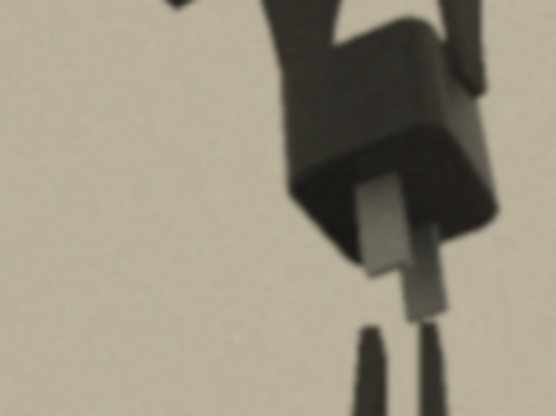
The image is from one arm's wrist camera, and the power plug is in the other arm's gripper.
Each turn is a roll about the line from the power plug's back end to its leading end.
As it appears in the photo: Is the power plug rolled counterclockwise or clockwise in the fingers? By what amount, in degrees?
8 degrees clockwise

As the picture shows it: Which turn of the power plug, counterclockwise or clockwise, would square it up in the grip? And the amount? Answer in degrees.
8 degrees counterclockwise

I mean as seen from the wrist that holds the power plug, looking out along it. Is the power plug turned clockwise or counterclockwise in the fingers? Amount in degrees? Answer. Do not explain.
8 degrees counterclockwise
